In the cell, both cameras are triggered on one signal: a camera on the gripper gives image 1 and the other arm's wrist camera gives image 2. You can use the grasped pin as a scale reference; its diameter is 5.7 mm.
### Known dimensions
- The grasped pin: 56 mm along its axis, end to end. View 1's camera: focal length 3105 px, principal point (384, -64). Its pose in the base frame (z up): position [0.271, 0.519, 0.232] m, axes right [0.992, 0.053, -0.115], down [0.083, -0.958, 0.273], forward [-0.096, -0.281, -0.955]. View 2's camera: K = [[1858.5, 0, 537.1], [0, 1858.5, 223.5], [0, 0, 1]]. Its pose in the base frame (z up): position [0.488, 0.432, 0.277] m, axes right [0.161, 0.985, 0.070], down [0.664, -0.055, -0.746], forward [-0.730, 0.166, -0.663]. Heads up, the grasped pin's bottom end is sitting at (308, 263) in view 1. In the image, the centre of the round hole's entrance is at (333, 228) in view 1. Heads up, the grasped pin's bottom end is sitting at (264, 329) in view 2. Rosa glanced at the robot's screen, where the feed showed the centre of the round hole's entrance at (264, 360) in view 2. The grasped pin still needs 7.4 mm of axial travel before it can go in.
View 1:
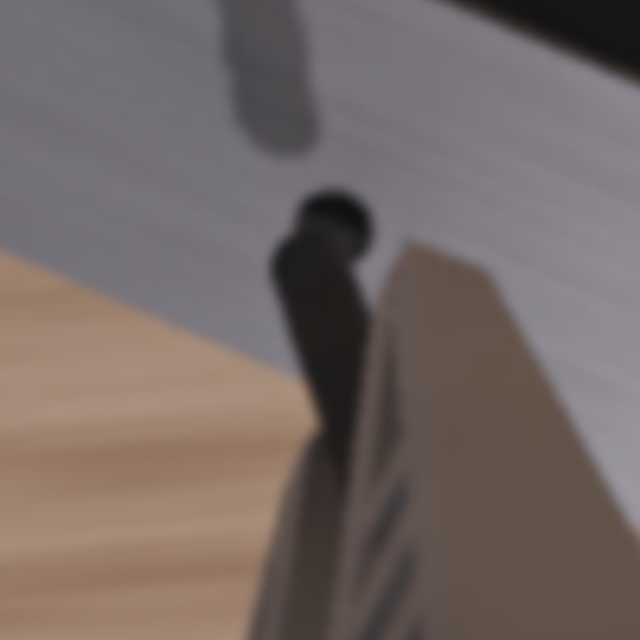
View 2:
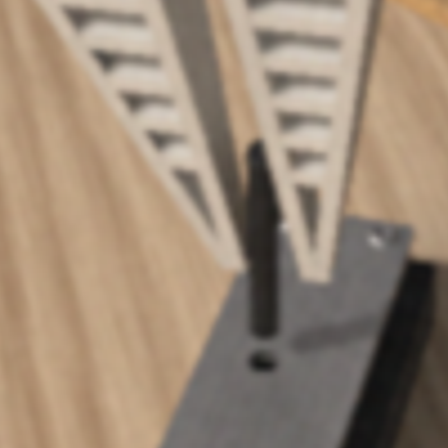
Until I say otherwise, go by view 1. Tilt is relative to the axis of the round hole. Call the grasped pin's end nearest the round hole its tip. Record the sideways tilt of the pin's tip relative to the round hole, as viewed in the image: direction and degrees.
Left, 15°
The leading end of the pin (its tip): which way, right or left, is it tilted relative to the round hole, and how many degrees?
Left, 15°
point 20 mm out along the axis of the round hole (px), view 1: (292, 342)
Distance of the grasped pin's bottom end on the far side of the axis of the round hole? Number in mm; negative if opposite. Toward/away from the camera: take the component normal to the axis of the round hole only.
-0.1
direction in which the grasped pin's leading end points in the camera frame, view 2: [-0.12, 0.54, 0.83]
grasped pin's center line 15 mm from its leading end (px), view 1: (340, 352)
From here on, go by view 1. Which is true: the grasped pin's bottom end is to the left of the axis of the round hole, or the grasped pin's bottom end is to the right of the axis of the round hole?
left
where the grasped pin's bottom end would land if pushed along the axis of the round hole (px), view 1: (322, 223)
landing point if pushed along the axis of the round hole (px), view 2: (265, 357)
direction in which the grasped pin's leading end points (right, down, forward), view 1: [-0.16, -0.28, 0.95]
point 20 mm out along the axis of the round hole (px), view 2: (260, 281)
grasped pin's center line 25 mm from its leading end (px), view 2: (264, 256)
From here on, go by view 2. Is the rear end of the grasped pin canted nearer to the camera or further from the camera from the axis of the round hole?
nearer
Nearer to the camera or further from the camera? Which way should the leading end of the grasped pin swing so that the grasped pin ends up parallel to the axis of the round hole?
nearer
